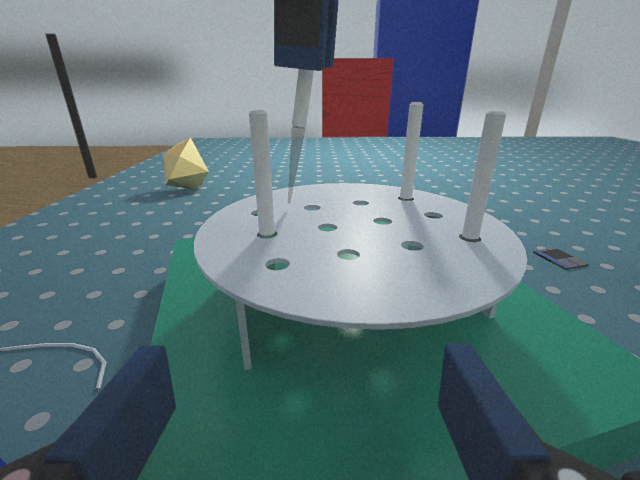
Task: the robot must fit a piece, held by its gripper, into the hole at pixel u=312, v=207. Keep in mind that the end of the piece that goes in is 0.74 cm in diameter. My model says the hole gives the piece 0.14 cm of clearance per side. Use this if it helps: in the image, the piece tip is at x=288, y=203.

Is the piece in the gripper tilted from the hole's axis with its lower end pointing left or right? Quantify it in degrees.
9 deg left
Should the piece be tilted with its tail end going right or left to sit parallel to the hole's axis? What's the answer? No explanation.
left
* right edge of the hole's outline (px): x=320, y=207
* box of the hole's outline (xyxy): [303, 204, 320, 210]
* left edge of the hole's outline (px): x=303, y=207
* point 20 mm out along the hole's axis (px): x=311, y=174
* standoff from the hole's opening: 3.6 mm
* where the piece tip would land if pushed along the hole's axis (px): x=289, y=209
